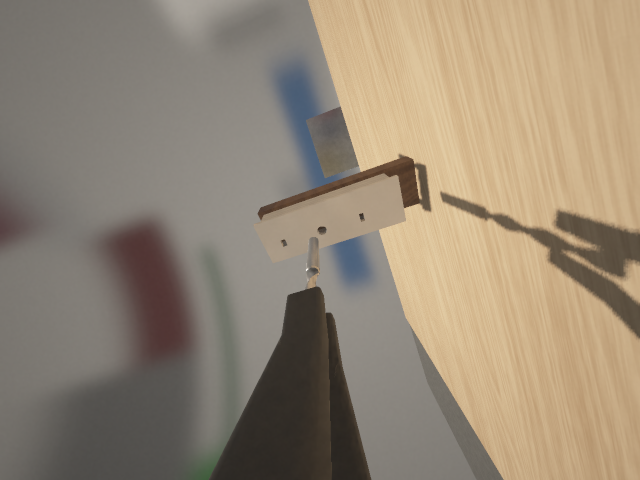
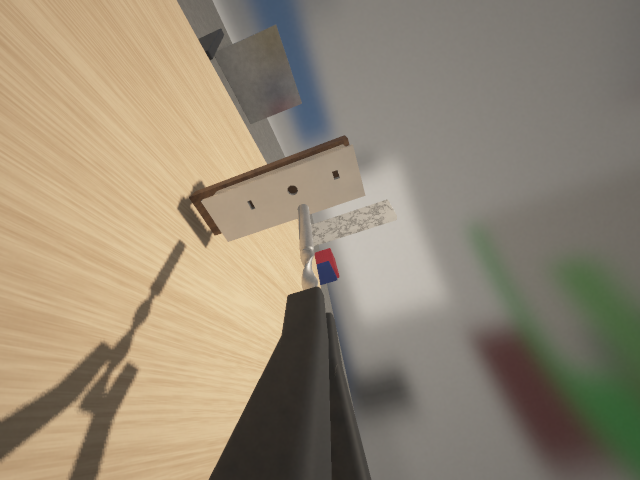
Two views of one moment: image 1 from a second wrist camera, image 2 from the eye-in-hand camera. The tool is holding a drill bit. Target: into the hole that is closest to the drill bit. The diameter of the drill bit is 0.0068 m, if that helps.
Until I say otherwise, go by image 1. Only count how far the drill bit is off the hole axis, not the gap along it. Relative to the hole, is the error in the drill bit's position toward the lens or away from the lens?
Toward the lens
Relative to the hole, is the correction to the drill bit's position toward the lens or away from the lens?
Away from the lens
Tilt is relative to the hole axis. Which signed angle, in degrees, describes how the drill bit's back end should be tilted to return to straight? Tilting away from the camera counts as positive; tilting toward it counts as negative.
+7°
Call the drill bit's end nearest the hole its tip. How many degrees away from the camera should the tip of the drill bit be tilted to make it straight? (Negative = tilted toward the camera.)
-7°
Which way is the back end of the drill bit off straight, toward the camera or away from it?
Toward the camera, by 7°.
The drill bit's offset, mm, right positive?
-6.7 mm
